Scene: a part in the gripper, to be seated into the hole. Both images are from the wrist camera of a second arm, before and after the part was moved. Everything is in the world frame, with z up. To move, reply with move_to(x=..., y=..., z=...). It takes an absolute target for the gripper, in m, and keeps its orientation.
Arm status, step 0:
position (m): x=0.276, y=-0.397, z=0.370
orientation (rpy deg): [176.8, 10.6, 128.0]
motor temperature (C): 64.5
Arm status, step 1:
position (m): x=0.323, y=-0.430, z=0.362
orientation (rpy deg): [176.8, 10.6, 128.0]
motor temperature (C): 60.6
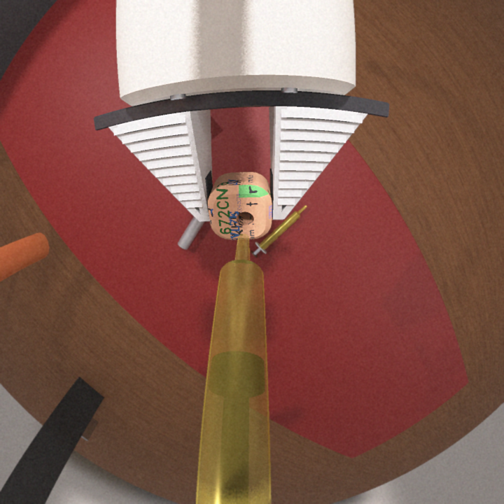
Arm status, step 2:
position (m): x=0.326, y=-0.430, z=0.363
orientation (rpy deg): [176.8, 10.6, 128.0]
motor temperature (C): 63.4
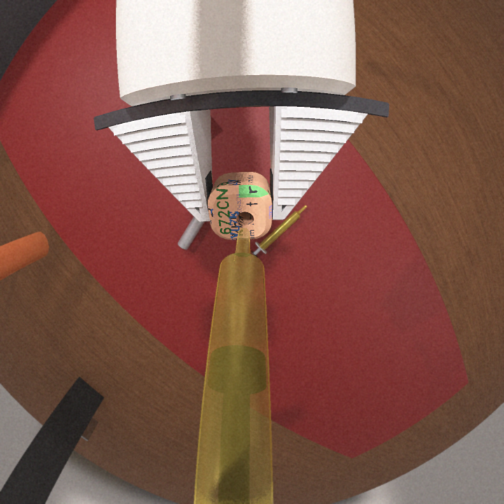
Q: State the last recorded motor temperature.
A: 63.4 C

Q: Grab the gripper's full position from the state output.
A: x=0.326, y=-0.430, z=0.363
